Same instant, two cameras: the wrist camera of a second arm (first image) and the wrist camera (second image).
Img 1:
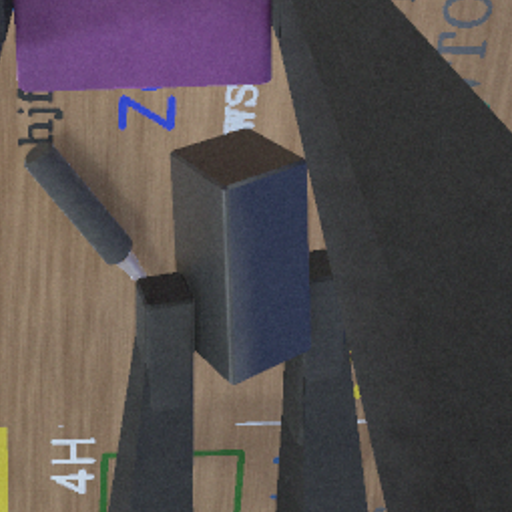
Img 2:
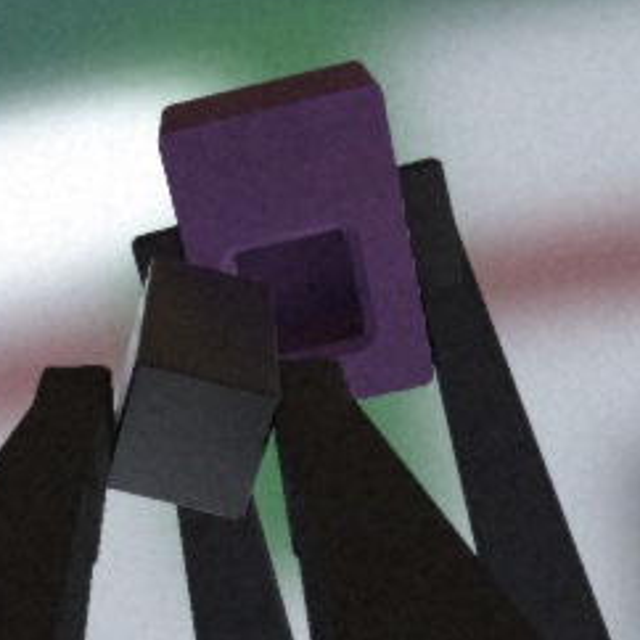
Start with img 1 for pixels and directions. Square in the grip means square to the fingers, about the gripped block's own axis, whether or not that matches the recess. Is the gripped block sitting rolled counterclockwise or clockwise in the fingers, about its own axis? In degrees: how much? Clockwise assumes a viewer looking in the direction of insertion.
clockwise, 16°
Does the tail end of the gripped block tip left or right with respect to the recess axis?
right
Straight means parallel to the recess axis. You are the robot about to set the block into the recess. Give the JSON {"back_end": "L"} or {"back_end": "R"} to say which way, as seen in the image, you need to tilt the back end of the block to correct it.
{"back_end": "L"}
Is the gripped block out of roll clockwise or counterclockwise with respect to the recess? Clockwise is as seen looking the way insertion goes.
clockwise
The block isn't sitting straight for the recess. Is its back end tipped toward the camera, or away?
Toward
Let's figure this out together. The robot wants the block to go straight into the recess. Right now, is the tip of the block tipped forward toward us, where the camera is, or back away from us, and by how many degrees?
Back away from us, 2 degrees.
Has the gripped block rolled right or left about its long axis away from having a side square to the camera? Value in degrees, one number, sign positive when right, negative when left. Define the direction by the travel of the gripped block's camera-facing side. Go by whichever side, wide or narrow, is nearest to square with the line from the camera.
+35
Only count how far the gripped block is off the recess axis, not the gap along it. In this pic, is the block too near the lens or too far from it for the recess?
Too far
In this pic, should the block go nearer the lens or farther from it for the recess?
Nearer
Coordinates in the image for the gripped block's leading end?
(237, 154)
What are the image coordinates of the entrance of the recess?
(150, 37)
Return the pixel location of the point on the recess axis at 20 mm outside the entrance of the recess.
(152, 161)
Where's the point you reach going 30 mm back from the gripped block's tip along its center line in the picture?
(243, 319)
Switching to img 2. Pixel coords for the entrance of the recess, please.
(300, 298)
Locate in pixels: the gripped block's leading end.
(198, 324)
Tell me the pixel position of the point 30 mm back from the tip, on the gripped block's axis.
(191, 425)
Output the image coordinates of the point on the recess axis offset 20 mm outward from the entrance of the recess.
(310, 346)
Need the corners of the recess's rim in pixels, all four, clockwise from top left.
(229, 257), (346, 230), (368, 339), (255, 364)
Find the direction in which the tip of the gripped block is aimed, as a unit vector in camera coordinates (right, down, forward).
[0.01, -0.44, 0.90]
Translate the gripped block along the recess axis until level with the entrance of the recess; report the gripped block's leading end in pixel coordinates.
(198, 270)
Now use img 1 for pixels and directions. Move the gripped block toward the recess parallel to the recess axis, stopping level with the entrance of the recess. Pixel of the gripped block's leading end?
(237, 17)
